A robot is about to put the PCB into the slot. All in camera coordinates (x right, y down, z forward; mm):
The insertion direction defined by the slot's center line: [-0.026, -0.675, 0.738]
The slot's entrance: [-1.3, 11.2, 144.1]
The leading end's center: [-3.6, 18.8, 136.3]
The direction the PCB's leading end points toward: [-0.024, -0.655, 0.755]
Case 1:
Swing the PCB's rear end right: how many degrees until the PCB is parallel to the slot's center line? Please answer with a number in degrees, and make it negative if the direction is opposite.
0
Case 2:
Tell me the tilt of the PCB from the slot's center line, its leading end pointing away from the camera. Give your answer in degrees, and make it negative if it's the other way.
+1
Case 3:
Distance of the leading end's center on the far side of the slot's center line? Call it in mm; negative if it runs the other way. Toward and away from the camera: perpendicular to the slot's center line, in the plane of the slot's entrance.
+0.4
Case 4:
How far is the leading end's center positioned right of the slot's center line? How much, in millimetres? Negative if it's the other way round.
-2.6
